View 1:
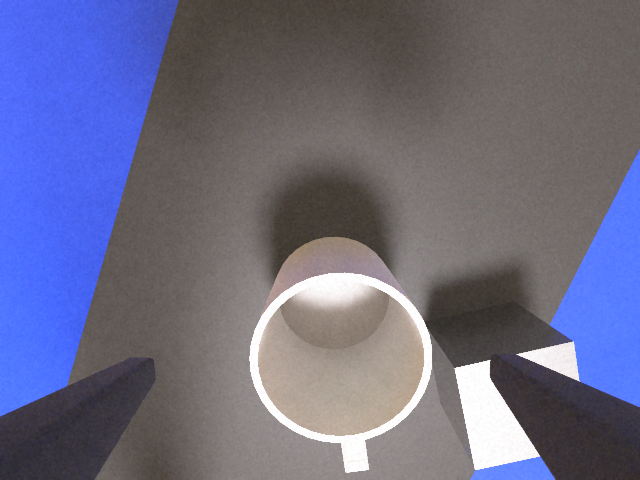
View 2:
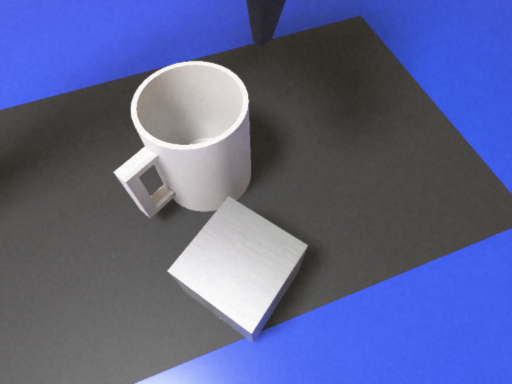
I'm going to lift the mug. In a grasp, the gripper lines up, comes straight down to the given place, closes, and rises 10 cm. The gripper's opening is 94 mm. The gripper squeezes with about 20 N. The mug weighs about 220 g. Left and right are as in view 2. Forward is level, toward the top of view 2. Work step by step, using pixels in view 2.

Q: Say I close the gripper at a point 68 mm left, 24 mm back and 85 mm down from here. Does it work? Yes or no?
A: Open fingertips: (96, 94) and (162, 166)
Their height above the table: 63 mm
Way in: a finger hits the mug at (160, 143).
Answer: No
